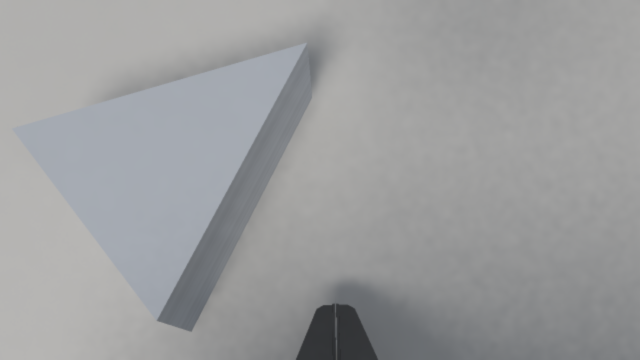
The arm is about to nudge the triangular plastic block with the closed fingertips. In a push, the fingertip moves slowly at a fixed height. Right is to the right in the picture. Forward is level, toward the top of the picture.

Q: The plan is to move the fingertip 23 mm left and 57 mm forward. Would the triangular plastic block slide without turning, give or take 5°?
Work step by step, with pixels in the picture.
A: The push goes from (335, 310) to (244, 88).
In the picture, it goes mostly up.
The center of mass is at (178, 175). Projected to the push's height, it's at (183, 182).
The push's line passes right of the center of mass.
Pushing up, right of the center of mass, turns it counterclockwise.
Answer: No.

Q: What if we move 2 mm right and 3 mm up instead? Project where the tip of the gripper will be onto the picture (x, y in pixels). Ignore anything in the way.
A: (343, 308)

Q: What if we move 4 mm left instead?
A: (319, 310)

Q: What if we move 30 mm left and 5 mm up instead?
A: (196, 308)

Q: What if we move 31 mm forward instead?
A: (334, 180)
